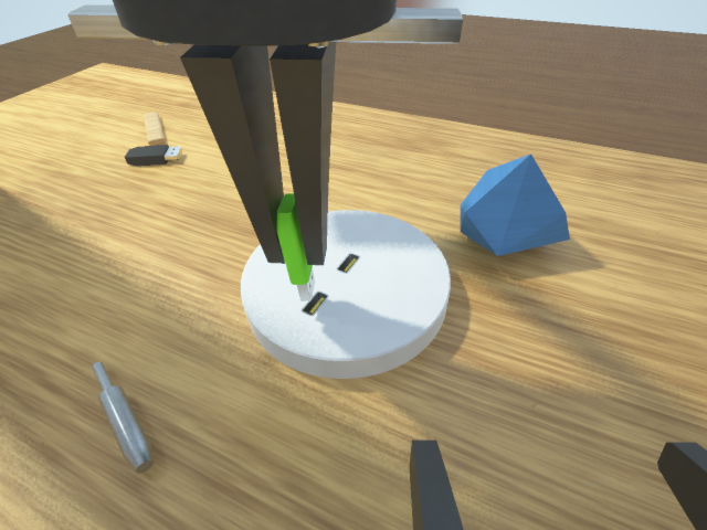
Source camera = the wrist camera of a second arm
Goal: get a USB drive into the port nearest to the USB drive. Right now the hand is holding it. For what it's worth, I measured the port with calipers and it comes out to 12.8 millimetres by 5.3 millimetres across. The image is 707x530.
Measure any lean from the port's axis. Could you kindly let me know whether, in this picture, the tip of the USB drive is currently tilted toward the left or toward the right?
The tip is tilted toward the right.

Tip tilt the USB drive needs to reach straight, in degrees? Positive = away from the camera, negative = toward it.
+5°

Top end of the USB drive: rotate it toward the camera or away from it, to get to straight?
Toward

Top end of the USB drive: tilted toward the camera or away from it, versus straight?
Away

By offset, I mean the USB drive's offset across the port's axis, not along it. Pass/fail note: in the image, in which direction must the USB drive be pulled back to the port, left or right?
Right

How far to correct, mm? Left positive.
-2.3 mm

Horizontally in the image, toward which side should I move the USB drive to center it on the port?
The right.

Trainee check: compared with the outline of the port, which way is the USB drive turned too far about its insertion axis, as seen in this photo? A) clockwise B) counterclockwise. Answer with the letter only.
B

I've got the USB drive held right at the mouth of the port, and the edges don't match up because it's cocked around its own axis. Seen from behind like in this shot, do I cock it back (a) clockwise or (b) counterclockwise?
a

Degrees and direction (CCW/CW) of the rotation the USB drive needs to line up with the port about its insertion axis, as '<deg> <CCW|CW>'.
25 CW
